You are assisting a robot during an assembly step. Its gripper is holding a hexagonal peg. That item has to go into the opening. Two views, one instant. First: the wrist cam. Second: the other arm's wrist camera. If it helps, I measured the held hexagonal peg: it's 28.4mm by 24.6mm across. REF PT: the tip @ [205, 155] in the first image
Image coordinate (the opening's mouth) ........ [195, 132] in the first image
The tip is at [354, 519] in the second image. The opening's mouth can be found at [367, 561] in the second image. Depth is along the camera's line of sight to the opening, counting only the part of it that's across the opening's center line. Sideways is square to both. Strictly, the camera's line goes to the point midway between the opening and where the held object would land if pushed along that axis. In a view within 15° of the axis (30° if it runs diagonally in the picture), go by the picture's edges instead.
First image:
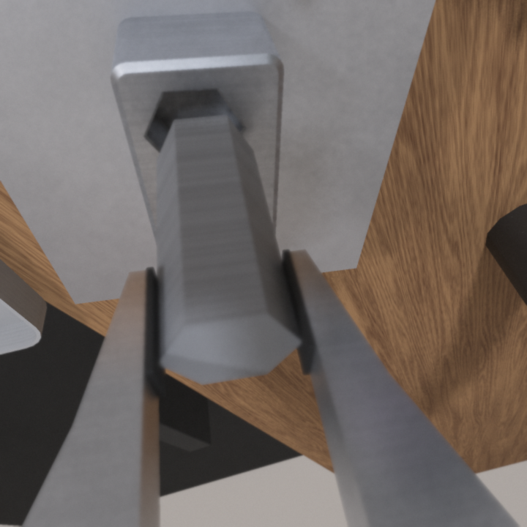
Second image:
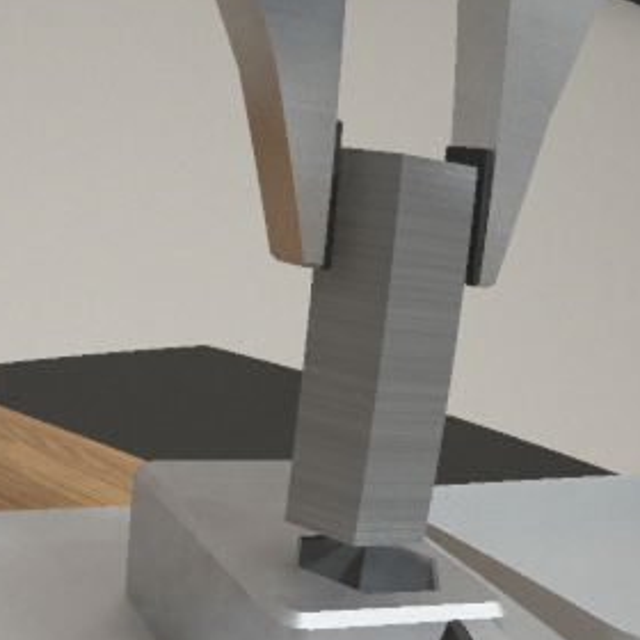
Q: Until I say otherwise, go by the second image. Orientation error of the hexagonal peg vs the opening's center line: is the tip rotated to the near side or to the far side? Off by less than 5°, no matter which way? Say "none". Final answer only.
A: none

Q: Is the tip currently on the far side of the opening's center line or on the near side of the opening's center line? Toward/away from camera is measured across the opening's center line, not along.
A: Far side

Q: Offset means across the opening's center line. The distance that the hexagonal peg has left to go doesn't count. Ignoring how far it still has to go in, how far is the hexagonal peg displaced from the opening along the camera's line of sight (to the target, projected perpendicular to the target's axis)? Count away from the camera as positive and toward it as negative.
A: +2 mm

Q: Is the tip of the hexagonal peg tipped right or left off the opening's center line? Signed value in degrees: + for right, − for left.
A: 0

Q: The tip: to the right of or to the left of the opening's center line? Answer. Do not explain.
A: Left

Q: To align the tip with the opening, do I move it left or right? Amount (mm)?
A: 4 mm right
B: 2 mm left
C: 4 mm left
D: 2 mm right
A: A
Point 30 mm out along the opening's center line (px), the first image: [203, 199]
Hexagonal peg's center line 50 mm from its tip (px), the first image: [223, 293]
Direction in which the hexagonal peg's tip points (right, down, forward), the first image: [-0.17, -0.76, 0.63]
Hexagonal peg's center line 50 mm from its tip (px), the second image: [390, 240]
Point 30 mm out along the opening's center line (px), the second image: [393, 399]
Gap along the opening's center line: 7 mm
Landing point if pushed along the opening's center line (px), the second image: [348, 554]
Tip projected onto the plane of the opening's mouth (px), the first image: [203, 141]
